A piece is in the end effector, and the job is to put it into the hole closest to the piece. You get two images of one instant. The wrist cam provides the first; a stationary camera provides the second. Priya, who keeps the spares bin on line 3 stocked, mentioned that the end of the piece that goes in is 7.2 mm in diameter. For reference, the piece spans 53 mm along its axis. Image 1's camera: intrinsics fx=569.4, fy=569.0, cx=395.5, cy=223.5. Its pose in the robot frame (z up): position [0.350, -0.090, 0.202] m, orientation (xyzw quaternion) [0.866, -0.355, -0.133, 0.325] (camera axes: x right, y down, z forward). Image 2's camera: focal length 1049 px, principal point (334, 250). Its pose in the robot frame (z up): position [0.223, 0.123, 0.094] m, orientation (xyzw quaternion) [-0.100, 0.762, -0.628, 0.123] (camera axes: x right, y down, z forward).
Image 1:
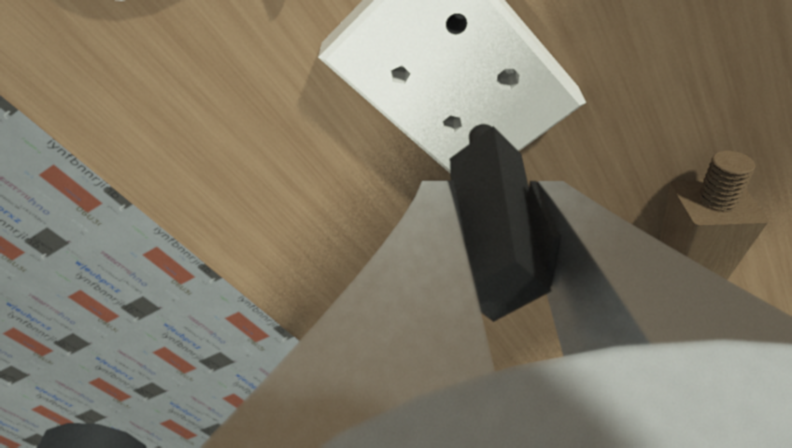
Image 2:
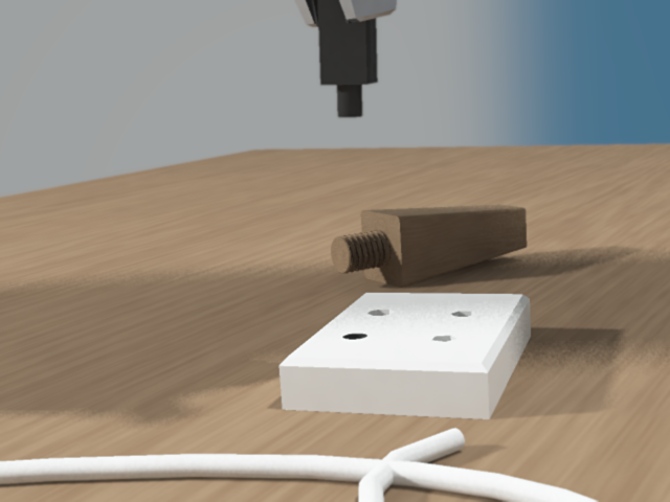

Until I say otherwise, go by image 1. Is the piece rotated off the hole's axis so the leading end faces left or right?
right
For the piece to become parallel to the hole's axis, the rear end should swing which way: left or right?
right
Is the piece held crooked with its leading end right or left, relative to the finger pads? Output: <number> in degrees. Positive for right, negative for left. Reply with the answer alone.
2.1
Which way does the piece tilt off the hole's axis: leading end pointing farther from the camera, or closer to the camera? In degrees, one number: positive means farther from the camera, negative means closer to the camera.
-0.4
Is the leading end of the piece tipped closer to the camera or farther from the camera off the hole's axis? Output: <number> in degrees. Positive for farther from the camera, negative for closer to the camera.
-0.4
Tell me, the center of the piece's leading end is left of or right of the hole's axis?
right
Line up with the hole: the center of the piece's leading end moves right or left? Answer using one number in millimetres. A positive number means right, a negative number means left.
-0.8
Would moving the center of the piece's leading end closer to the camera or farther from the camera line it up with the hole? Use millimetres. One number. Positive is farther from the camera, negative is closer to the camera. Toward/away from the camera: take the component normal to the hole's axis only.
-3.9
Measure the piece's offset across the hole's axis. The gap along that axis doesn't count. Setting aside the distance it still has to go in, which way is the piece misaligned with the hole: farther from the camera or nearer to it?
Farther
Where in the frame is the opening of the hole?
(456, 23)
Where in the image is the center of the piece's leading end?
(482, 135)
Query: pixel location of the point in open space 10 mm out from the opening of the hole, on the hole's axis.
(459, 36)
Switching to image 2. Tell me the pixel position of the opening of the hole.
(355, 336)
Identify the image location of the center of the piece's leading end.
(350, 116)
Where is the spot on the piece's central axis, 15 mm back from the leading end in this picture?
(348, 62)
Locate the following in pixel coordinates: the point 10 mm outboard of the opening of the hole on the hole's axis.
(353, 302)
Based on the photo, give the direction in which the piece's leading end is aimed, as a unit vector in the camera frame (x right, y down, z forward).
[0.03, 0.98, 0.20]
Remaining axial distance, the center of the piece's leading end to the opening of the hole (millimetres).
63.1 mm
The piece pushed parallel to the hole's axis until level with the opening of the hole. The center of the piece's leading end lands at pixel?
(362, 332)
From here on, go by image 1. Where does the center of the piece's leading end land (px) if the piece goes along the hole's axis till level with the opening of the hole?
(461, 34)
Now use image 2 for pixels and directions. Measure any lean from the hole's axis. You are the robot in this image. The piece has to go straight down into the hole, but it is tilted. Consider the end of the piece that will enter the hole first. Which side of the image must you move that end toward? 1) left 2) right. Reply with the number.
2
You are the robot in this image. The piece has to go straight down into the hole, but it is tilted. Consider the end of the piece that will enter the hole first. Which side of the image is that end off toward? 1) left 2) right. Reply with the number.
1
